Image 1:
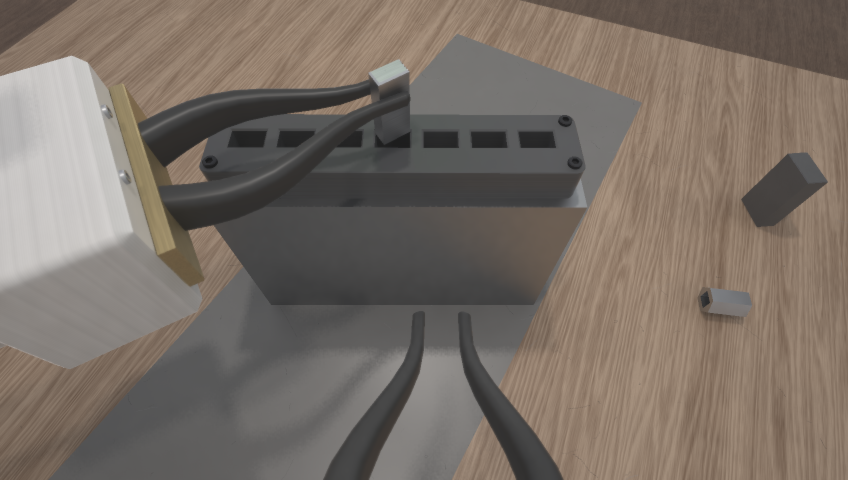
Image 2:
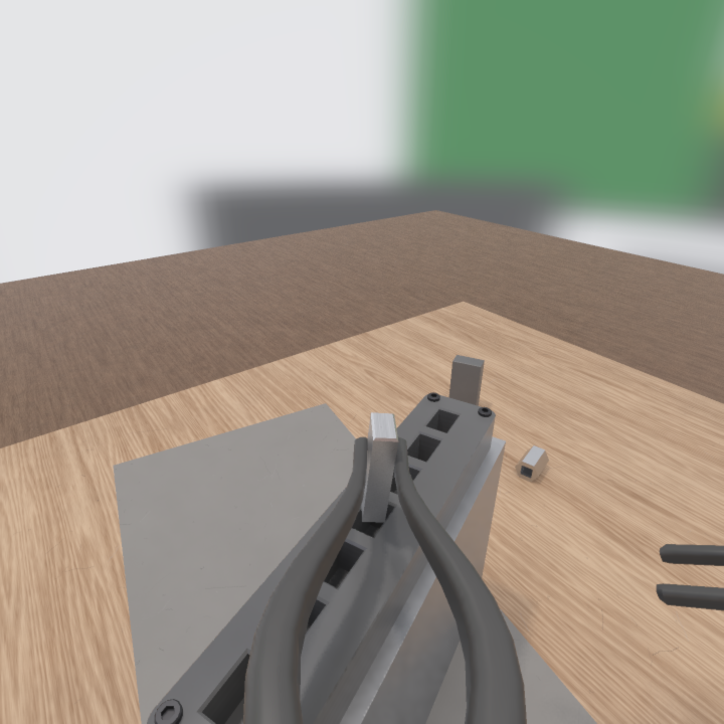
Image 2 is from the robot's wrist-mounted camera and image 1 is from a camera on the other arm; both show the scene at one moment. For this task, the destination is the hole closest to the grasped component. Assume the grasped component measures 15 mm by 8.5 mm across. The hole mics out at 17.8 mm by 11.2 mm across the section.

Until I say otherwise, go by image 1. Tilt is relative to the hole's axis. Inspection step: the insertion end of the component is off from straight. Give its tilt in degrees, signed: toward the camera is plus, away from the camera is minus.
-6°
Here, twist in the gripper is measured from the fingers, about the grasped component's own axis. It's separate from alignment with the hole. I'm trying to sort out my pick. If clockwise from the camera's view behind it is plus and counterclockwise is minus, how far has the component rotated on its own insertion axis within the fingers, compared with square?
-4°
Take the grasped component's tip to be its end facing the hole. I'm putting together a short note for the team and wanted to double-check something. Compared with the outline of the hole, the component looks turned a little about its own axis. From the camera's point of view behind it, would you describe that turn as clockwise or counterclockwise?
Counterclockwise
